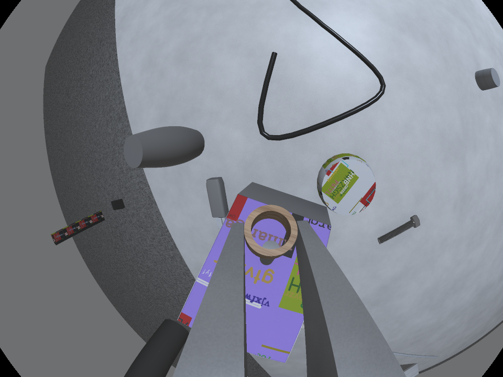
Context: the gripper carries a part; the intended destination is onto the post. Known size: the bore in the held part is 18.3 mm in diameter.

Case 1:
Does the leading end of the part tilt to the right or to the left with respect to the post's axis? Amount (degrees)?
0.8° left
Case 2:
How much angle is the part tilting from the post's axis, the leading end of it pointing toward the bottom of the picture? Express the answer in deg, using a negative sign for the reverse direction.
-1.3
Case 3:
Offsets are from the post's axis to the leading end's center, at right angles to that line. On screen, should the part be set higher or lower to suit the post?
lower
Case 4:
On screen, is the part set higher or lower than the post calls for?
higher
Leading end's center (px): (269, 235)
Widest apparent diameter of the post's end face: 18 px
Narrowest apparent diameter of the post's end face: 17 px
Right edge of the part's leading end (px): (292, 234)
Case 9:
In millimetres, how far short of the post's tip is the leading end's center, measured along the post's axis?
Hard to tell when looking along the axis: about 0 to 7 mm. A look from the side would settle it.
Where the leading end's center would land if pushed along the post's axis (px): (268, 237)
